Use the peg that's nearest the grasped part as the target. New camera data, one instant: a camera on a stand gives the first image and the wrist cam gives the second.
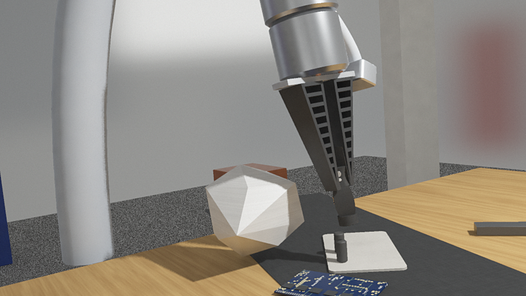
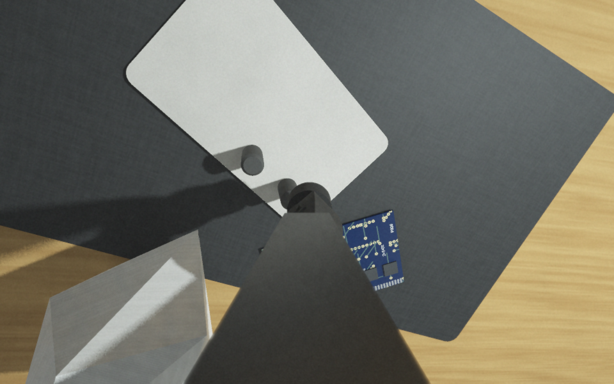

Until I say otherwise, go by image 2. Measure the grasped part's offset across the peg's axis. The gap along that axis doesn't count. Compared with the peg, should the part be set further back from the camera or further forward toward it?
Further back
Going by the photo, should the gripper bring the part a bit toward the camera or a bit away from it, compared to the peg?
A bit away from the camera, 3.8 mm.
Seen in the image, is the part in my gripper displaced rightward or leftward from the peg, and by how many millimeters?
Rightward, 7.9 mm
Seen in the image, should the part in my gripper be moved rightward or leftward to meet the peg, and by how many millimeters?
Leftward, 7.9 mm
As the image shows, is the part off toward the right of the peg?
Yes
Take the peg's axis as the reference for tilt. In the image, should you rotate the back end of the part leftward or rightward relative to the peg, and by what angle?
Rightward, 10°
